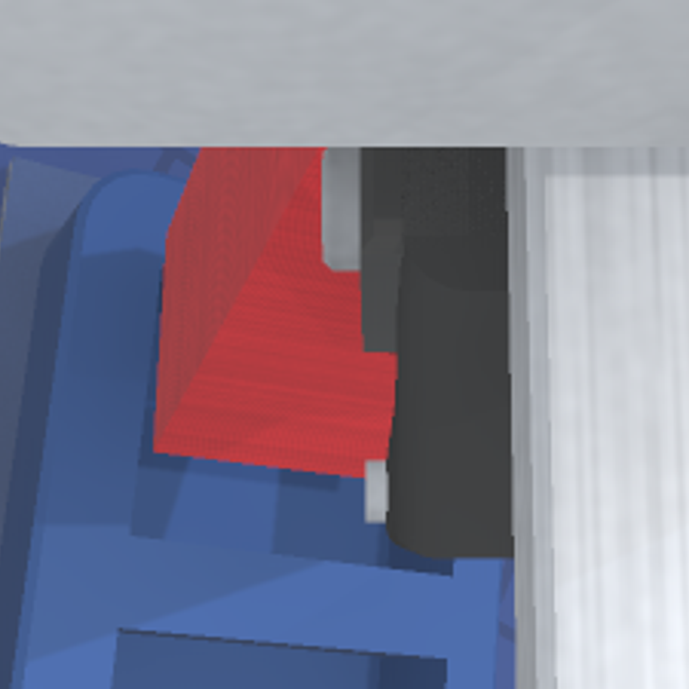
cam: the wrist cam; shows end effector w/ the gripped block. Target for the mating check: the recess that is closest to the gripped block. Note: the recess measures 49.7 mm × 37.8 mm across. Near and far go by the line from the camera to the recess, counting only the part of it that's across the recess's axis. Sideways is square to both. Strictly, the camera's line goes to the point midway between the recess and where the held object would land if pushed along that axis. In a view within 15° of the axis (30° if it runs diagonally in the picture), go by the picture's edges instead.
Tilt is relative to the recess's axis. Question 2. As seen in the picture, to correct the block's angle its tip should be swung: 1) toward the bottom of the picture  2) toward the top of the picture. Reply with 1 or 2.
2

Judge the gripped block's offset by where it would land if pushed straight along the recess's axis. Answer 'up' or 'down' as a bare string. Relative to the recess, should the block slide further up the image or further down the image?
down

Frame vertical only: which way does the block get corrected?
Toward the bottom

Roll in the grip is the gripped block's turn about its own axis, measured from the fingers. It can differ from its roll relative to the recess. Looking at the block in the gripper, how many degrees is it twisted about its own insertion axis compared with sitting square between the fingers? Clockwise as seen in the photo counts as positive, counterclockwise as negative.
5°

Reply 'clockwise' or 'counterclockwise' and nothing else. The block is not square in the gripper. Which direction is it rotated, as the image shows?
clockwise

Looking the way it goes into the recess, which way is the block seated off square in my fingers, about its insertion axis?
Clockwise
